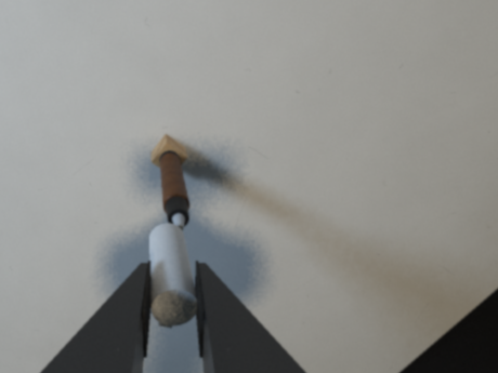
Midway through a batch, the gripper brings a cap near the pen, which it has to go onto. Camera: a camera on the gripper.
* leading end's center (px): (166, 238)
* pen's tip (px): (179, 228)
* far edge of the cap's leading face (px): (168, 252)
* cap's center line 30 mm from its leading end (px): (172, 288)
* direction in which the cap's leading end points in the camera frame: [-0.08, -0.38, 0.92]
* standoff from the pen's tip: 4.2 mm
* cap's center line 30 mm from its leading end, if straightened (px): (170, 288)
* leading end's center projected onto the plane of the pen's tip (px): (166, 232)
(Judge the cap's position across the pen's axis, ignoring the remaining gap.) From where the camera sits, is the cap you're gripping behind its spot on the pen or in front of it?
Behind
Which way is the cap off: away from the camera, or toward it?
away
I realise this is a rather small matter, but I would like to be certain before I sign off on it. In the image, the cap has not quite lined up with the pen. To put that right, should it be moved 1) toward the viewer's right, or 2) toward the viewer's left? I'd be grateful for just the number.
1
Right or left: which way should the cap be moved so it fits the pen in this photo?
right
